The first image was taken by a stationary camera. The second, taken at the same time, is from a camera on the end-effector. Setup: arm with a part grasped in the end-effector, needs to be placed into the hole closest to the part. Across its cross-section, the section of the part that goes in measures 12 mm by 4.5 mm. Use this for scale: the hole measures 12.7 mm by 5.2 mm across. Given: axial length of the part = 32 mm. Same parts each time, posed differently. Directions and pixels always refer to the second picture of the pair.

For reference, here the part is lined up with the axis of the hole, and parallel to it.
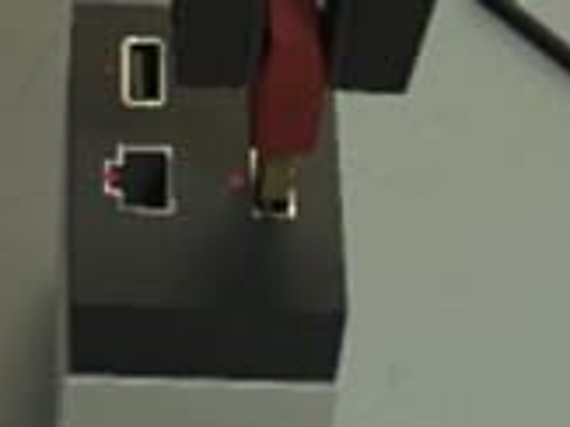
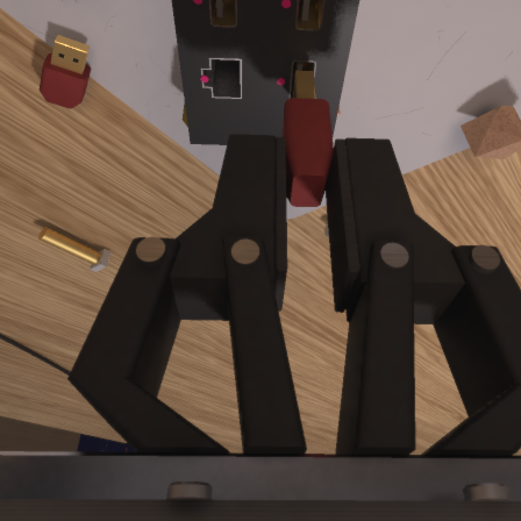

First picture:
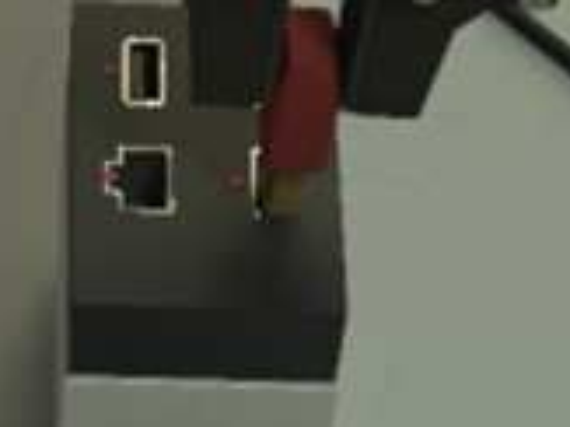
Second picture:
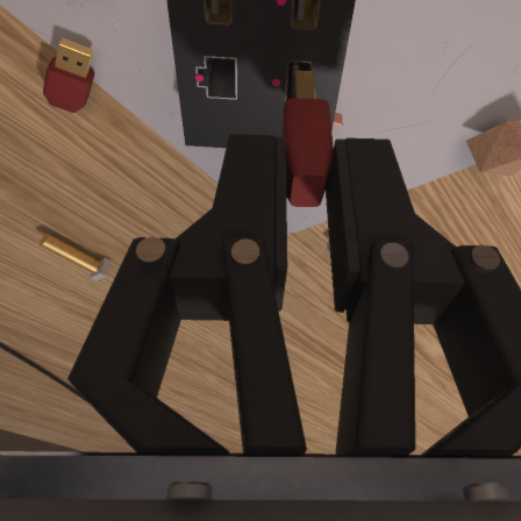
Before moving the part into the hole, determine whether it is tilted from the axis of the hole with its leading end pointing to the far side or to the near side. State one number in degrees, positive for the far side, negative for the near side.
-2

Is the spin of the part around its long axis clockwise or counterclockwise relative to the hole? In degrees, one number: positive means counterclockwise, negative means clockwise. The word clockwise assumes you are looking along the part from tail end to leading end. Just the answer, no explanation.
0

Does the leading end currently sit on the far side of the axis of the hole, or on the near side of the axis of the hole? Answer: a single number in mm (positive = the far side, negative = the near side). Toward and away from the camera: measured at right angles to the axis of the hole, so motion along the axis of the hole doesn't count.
+1.1

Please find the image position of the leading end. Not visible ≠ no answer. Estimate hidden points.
[302, 89]

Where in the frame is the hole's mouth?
[298, 83]

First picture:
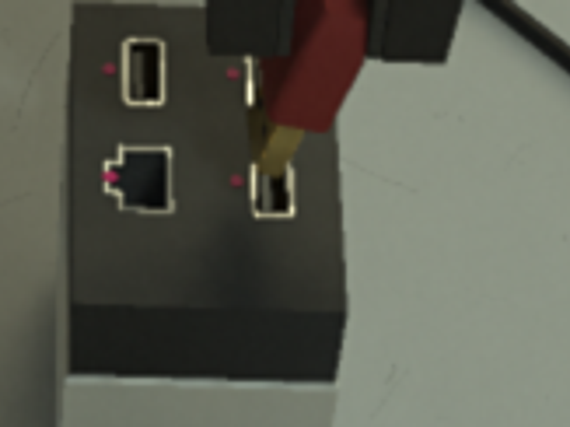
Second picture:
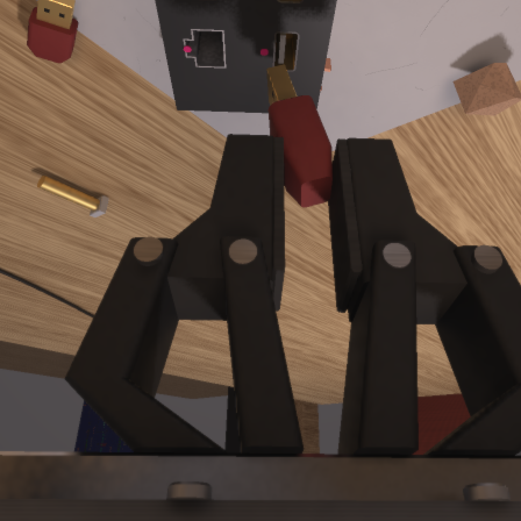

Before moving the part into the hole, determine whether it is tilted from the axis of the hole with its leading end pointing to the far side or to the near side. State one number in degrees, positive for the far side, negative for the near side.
+1

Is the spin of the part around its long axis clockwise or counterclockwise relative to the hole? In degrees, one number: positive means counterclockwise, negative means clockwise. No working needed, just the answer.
+4

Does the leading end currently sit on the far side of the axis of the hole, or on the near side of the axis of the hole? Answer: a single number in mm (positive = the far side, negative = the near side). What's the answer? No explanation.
+1.1

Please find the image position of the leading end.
[276, 83]

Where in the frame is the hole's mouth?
[285, 52]

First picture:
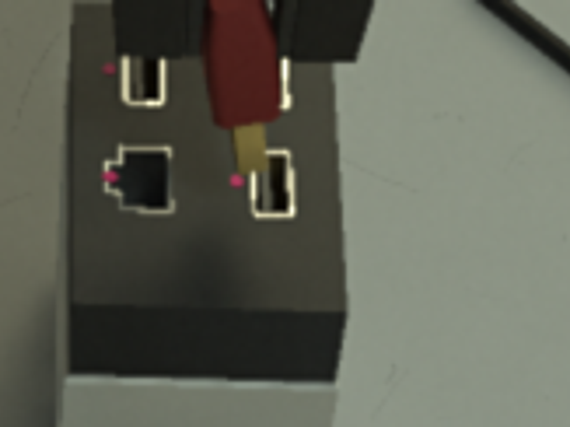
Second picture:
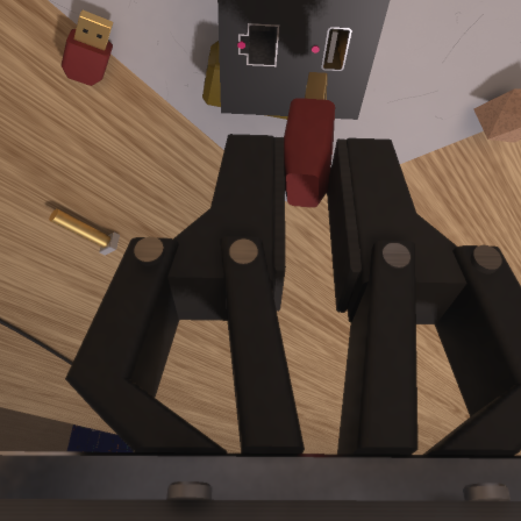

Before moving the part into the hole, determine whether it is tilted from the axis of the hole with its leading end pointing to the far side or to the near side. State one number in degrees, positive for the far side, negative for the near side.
+2

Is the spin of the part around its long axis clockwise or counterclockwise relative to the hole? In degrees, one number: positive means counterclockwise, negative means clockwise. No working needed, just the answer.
+7

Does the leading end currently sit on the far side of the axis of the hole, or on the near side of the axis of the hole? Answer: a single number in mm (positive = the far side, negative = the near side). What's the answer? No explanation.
+2.6

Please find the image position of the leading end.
[317, 91]

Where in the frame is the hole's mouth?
[336, 49]

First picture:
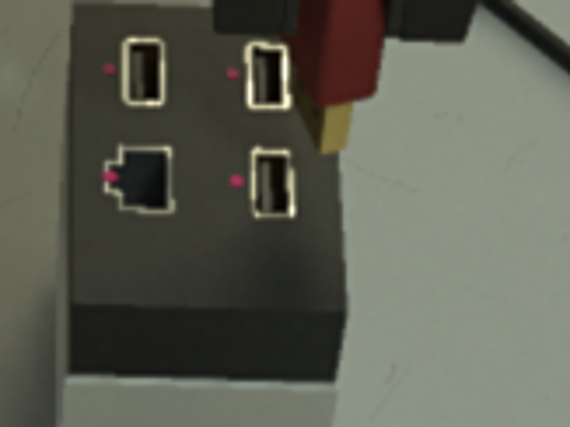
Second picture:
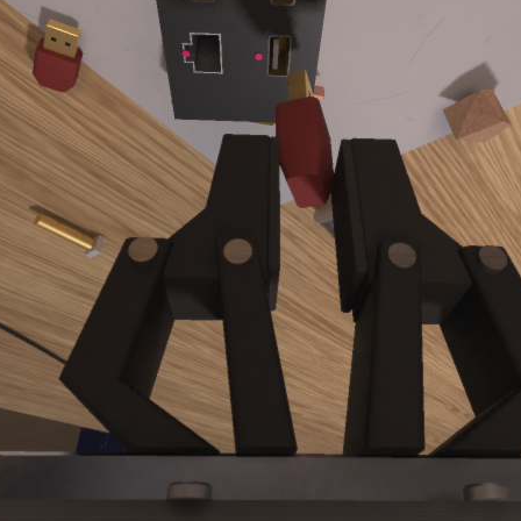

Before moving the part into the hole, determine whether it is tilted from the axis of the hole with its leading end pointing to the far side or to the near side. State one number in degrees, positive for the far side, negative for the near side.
0

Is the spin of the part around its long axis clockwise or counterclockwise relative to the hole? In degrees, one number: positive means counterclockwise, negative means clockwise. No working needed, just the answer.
+19

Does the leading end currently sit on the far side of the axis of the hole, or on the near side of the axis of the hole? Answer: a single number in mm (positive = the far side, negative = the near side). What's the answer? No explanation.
+0.3

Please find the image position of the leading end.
[302, 89]

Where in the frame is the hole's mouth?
[279, 56]
